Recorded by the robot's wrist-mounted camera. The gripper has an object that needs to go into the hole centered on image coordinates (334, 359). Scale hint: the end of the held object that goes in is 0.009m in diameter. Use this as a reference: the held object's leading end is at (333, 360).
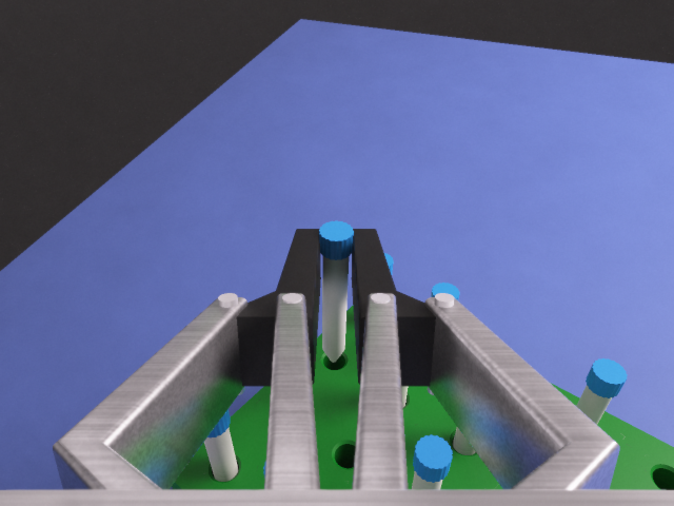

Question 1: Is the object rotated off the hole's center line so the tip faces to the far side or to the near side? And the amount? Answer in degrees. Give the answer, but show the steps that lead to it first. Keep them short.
Tip at (333, 360)
50 mm back along its center line: (335, 266)
If it were straight, that would be at (332, 266)
The difference has a component of 0.0 px to the near side
At about 1.88 px/mm, that's 0.0 / 1.88 = 0.0 mm
Its rear end leans asin(0.0 / 50) = 0° that way
Final answer: 0 deg

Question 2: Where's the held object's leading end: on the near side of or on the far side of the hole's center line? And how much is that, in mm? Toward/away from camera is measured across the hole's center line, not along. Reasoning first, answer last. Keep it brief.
Tip at (333, 360), hole at (334, 359)
Gap along the axis ≈ 15.2 mm
Pushed straight in, it lands at (333, 383)
Its miss has a component of 23.7 px to the near side
Scale that way ≈ 1.85 px/mm
Offset = 23.7 / 1.85 = 12.8 mm
Final answer: 12.8 mm to the near side

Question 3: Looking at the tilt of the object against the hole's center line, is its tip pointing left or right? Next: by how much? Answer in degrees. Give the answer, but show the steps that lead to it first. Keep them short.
Tip at (333, 360)
50 mm back along its center line: (335, 266)
If it were straight, that would be at (332, 266)
The difference has a component of 2.7 px right
At about 2.9 px/mm, that's 2.7 / 2.9 = 0.9 mm
Its rear end leans asin(0.9 / 50) = 1° that way, so its tip points left
Final answer: 1 deg left
